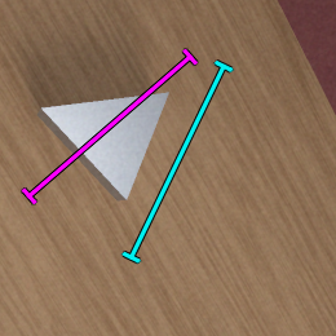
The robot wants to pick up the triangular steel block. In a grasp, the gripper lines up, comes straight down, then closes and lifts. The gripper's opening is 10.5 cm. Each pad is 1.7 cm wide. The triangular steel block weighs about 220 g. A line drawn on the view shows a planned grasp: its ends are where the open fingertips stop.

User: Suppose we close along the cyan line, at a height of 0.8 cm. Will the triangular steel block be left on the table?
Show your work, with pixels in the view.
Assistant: Open fingertips: [131, 257] and [223, 66]
Way in: clear.
Between the pads: nothing. They close 1.0 cm to the side of it.
Answer: Yes
